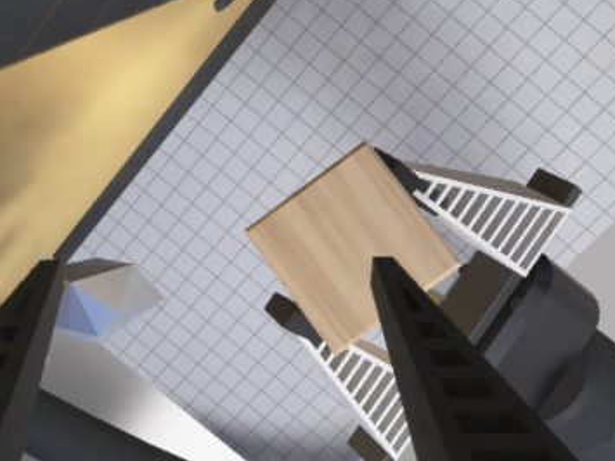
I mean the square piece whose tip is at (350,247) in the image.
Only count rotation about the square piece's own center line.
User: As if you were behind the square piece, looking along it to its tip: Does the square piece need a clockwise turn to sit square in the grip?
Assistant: Yes
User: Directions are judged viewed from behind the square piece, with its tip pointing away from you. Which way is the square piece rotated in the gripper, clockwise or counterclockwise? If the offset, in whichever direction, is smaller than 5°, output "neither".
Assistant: Counterclockwise
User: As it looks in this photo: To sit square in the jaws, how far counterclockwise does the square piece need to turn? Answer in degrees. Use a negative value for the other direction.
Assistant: 19
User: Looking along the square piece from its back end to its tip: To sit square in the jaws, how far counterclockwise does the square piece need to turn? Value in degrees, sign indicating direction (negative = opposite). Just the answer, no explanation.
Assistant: -19
